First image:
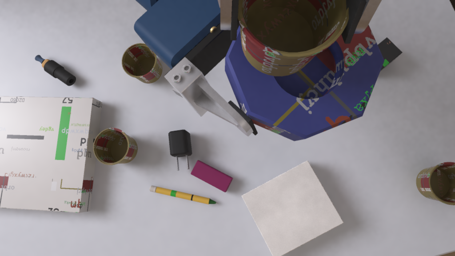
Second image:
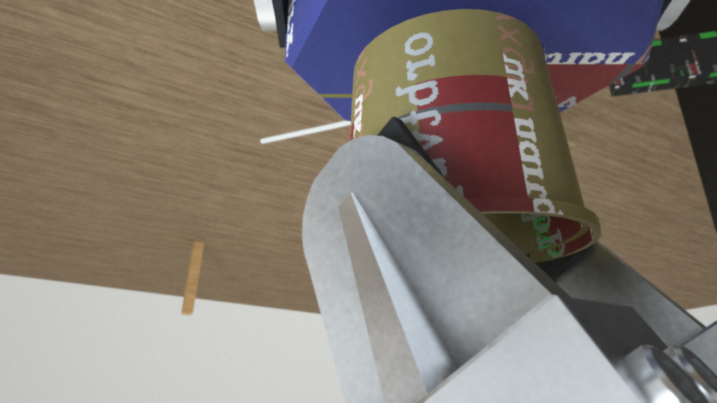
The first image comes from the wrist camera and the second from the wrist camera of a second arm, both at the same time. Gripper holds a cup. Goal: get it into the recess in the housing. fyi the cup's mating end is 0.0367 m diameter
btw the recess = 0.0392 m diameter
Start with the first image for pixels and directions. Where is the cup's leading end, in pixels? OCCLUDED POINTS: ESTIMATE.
[278, 40]
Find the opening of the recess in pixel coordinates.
[307, 62]
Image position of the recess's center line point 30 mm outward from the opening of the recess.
[326, 42]
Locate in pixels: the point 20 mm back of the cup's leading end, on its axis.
[285, 21]
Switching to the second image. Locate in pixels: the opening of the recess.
[460, 72]
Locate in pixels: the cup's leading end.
[445, 72]
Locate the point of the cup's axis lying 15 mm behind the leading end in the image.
[451, 140]
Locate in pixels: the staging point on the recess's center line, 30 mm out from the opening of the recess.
[467, 192]
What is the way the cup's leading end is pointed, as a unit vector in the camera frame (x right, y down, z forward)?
[-0.03, -0.95, 0.32]
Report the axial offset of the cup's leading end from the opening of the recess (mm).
10.5 mm
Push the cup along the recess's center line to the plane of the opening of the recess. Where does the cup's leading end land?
[443, 27]
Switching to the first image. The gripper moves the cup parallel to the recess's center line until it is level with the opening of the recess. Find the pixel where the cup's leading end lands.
[274, 47]
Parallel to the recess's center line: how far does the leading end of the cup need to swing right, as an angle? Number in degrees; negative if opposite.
-1
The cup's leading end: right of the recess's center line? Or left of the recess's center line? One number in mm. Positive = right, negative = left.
-17.4
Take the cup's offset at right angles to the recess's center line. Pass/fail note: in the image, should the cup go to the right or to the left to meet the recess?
To the right
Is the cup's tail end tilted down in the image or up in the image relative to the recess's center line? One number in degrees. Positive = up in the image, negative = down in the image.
3
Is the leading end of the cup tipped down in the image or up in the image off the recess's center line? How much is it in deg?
Down, 3°
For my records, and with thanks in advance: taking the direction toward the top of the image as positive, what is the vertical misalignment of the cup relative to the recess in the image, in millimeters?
+7.9 mm
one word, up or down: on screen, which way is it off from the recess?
up
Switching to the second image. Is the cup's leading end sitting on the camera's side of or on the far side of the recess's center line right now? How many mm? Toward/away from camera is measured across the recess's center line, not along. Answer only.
Camera's side, 18.9 mm
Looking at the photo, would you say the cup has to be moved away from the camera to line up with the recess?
Yes
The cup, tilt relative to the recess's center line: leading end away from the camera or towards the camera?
Away
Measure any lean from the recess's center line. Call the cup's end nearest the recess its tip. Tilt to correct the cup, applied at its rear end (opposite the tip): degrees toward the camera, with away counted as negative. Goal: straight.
-3°
